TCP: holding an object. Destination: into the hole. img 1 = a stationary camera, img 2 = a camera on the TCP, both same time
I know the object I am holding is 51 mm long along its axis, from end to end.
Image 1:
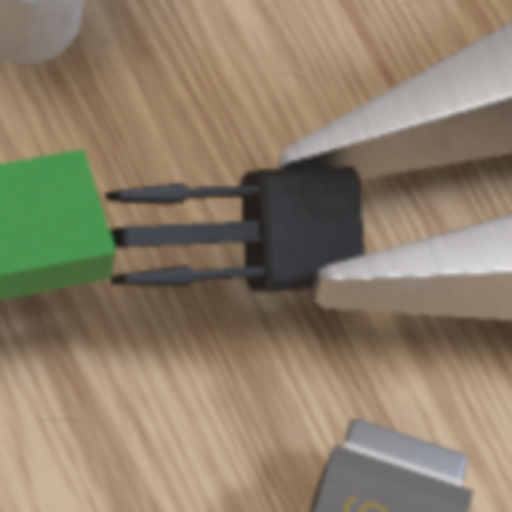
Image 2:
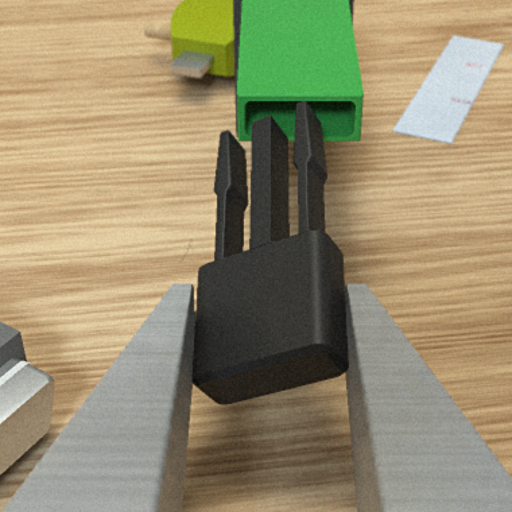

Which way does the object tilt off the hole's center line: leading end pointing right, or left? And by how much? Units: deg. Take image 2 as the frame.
1 degree right
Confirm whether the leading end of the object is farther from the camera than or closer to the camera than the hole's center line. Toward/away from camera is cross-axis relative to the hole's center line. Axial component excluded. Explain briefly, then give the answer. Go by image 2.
Image 2: leading end at [270, 128], hole at [299, 118]
Image 1: leading end at [115, 237], hole at [97, 213]
Let g be the gap along the axis, d the offset away from image 2's camera, and s the offset to the right in image 2
s ≈ -5.3 mm
In image 2 it looks 1.4 mm out along the axis: 0.49 g + 0.87 d + 0.03 s = 1.4
In image 1 it looks 2.4 mm out along the axis: 0.98 g - 0.19 d - 0.09 s = 2.4
Solving: g = 2.1 mm, d = 0.6 mm
=> farther
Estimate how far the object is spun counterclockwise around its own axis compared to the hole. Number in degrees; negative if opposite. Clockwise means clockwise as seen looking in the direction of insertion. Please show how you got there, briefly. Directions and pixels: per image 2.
Across its leading end, its midline runs from [228, 144] to [313, 112]
Matched to the hole, that would run from [222, 128] to [318, 128]
So it's rolled about 28° counterclockwise
=> +28
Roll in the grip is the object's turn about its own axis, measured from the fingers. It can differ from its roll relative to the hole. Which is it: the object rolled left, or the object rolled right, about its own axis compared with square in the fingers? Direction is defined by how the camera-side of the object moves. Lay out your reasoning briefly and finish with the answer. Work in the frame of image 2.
Across its leading end, its midline runs from [228, 144] to [313, 112]
Square in the fingers, that would run from [222, 128] to [318, 128]
So it's rolled about 28° left
=> left
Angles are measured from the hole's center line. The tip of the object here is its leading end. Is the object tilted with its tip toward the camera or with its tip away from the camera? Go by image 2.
It's tilted 16° with its tip toward the camera.
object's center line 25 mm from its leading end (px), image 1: [234, 232]
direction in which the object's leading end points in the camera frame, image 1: [-0.91, 0.03, -0.41]
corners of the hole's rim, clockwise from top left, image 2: [244, 100], [356, 100], [353, 136], [244, 136]
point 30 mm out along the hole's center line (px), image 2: [304, 214]
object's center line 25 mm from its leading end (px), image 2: [269, 239]
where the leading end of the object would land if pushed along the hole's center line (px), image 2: [270, 122]
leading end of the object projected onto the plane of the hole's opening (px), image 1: [105, 239]
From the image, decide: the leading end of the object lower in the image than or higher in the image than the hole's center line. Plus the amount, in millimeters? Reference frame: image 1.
5.1 mm lower
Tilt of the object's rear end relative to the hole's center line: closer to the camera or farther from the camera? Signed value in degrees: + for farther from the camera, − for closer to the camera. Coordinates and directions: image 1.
+14
